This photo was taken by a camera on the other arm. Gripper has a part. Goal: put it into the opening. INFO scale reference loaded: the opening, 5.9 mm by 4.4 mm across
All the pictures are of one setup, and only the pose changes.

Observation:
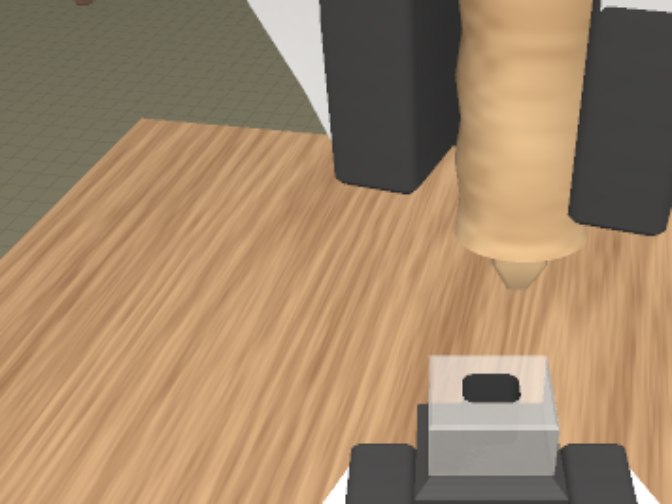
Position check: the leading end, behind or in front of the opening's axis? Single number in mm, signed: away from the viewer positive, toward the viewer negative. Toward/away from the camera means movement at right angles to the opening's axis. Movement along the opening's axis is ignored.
3.1
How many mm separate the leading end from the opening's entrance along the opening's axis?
10.8 mm

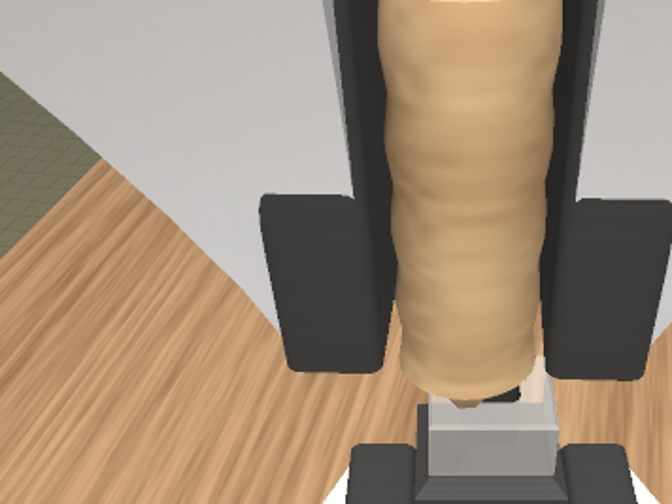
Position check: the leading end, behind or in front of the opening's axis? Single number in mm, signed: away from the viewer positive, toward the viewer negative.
-5.1
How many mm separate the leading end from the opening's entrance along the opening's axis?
2.6 mm

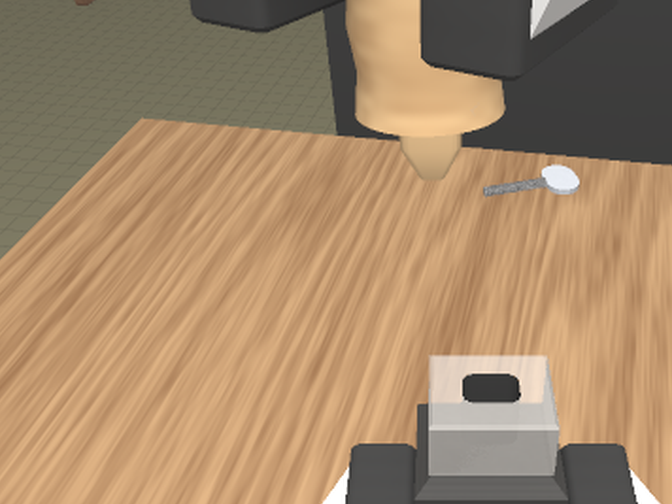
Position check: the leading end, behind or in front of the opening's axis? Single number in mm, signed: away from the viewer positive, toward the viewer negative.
2.5
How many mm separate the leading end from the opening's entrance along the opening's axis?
22.4 mm

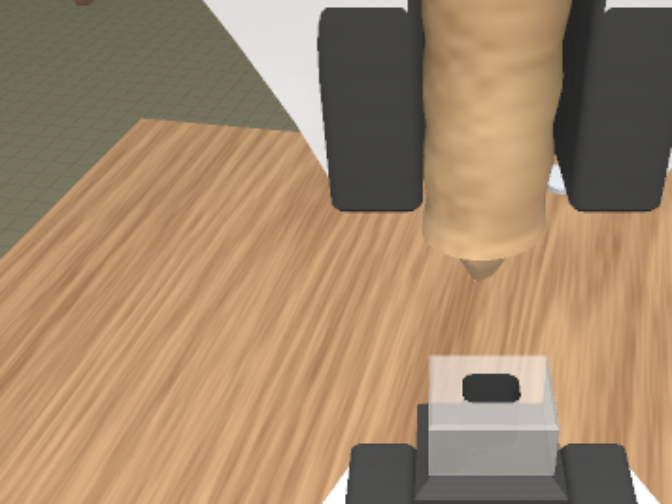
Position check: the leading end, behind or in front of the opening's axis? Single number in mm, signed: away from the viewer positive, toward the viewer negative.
6.3
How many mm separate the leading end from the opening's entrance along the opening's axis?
9.7 mm

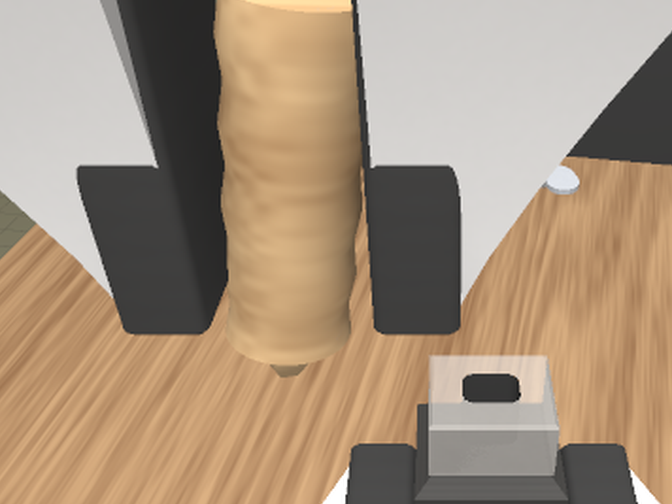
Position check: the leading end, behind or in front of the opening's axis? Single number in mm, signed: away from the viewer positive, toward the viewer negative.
4.1
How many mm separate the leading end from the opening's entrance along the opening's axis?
0.3 mm

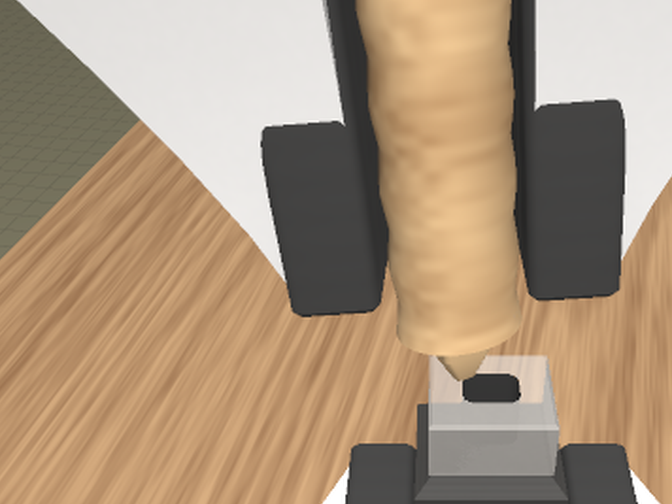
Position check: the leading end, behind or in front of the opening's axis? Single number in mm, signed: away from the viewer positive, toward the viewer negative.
-1.0
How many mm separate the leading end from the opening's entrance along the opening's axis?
2.4 mm

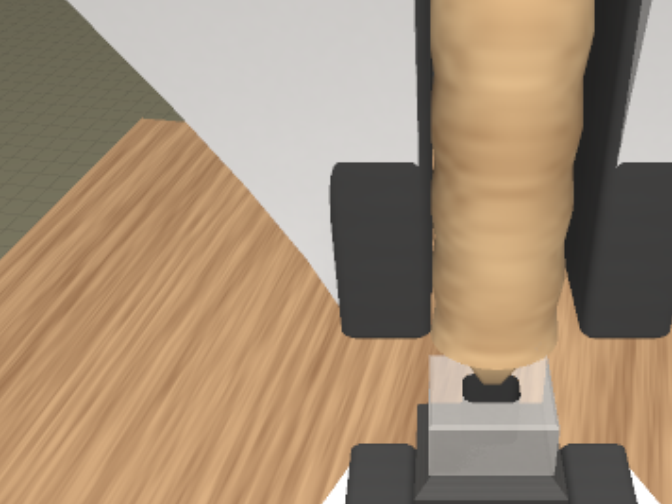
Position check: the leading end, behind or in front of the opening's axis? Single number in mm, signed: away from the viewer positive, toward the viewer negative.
0.0
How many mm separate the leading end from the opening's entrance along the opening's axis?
1.2 mm

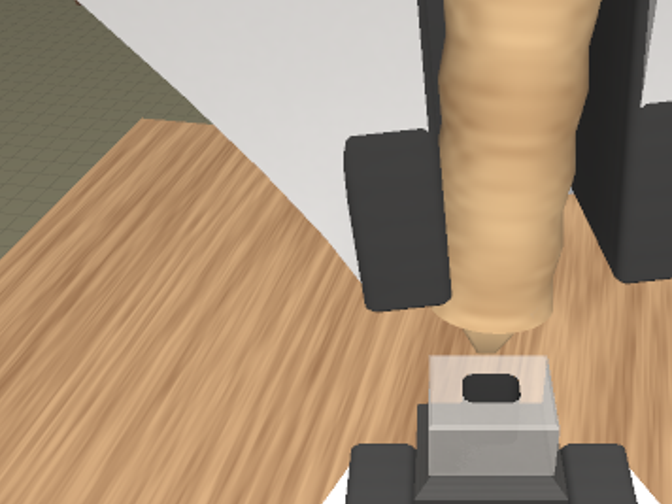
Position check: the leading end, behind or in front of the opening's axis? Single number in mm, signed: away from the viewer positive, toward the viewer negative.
2.7
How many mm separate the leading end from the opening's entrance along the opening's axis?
2.9 mm
